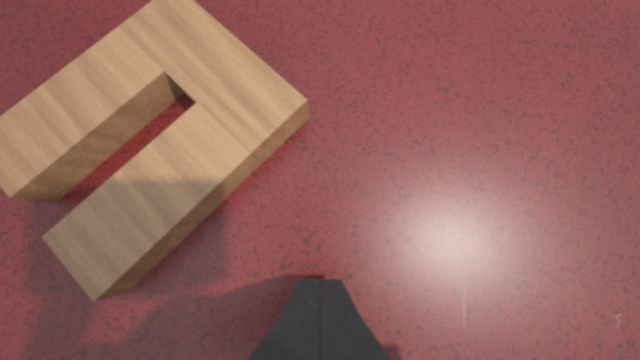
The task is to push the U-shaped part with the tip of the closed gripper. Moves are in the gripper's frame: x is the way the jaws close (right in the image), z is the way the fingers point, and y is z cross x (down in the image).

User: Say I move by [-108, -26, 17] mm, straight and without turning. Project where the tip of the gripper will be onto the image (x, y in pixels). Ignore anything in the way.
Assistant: [15, 193]

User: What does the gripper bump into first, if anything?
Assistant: The U-shaped part

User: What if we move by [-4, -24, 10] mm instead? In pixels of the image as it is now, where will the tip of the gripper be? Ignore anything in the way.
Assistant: [308, 210]
